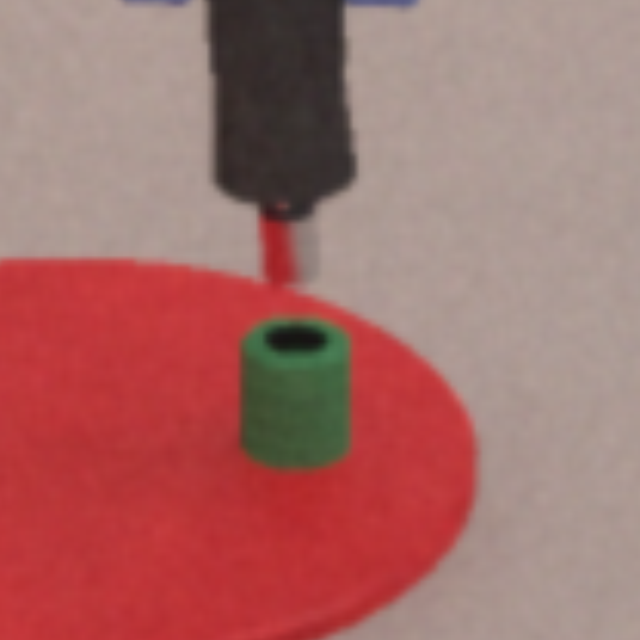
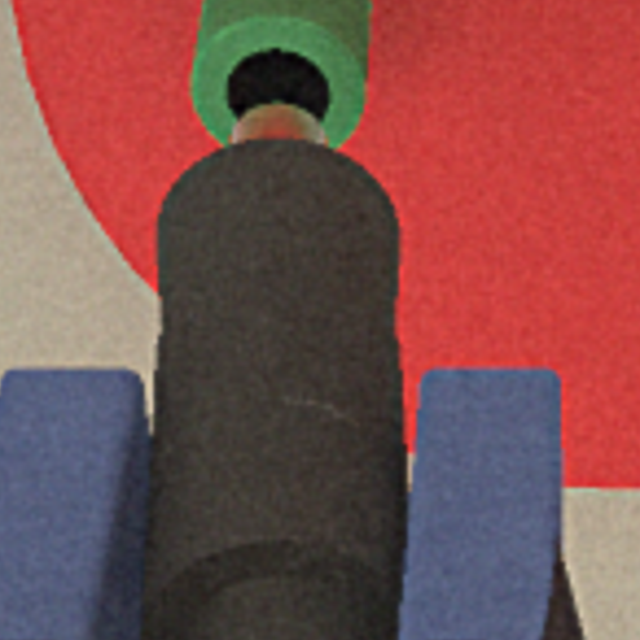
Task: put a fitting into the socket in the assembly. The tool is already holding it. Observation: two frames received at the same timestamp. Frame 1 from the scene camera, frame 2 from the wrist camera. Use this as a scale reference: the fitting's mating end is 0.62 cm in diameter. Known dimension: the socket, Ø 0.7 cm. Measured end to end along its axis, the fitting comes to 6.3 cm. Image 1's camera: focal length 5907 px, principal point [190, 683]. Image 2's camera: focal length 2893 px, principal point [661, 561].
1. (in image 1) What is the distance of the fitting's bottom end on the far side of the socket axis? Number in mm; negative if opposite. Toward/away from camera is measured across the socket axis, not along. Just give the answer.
-1.5

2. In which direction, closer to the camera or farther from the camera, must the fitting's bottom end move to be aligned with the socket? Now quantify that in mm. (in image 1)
1.5 mm farther

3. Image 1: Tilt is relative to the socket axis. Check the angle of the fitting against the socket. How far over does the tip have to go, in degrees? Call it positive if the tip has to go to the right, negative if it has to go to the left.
-3°

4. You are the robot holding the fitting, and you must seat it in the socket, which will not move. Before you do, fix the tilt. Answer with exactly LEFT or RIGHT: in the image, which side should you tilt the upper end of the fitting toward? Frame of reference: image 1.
RIGHT
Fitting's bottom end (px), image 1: [291, 274]
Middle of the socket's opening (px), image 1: [296, 339]
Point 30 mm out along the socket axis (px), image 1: [297, 80]
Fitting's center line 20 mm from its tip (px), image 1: [280, 101]
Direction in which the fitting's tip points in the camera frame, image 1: [0.06, 0.85, 0.52]
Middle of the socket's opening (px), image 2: [278, 94]
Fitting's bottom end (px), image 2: [278, 142]
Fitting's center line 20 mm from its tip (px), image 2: [279, 319]
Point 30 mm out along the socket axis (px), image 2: [249, 356]
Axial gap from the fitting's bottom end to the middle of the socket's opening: 8.4 mm
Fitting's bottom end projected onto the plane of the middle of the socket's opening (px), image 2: [285, 75]
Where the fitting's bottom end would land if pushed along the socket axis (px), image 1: [291, 346]

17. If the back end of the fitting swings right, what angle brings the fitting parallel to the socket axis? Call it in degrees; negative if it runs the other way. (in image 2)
-3
